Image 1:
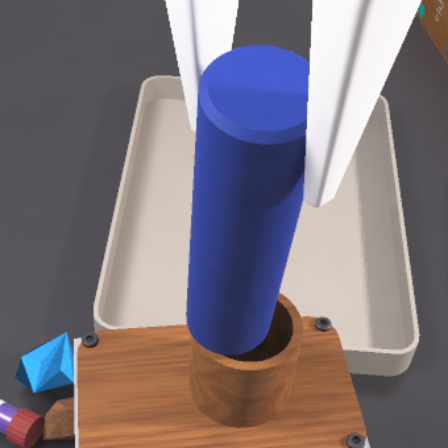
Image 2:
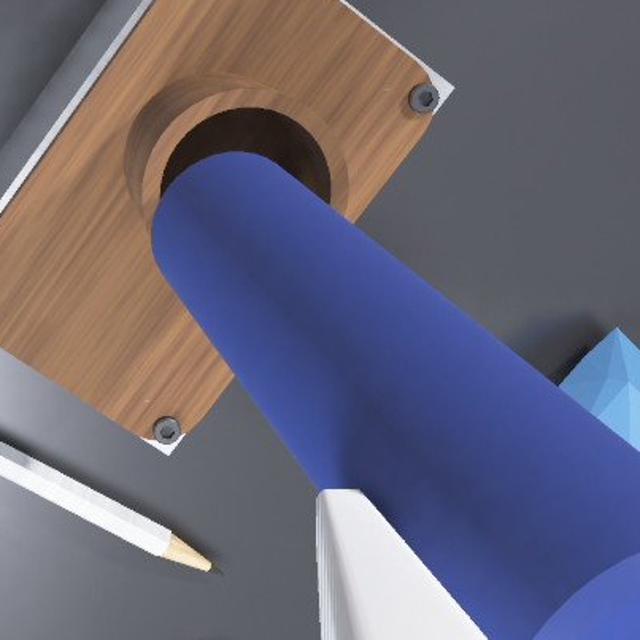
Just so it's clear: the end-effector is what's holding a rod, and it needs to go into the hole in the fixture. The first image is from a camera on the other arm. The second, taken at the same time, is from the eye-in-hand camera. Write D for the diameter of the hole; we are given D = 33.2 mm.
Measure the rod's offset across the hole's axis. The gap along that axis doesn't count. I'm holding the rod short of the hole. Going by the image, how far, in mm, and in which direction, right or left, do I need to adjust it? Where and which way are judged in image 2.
4.7 mm, right
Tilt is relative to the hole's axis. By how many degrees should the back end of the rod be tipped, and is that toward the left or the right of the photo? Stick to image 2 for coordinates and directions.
9°, toward the left.
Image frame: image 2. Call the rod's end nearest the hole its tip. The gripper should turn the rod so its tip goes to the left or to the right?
So the tip goes to the right.
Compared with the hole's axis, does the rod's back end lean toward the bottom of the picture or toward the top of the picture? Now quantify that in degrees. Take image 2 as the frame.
down, 8°
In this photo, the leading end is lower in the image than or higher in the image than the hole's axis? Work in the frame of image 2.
lower
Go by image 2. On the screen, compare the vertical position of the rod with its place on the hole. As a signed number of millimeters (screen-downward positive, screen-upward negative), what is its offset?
+5.2 mm
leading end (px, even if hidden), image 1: (228, 318)
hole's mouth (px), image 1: (247, 324)
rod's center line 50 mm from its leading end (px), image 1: (239, 244)
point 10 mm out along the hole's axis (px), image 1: (249, 306)
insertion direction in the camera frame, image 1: [-0.03, 0.67, 0.74]
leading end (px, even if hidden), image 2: (223, 224)
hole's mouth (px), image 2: (246, 194)
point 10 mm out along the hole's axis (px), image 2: (257, 204)
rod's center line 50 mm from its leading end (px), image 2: (338, 345)
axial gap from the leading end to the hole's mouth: 2.9 mm
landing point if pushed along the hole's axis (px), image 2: (221, 221)
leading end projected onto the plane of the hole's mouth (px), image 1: (227, 324)
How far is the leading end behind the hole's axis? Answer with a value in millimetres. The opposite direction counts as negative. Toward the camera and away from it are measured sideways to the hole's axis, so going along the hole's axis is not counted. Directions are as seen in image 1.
-0.9
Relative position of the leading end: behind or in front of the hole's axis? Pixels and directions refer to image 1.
in front
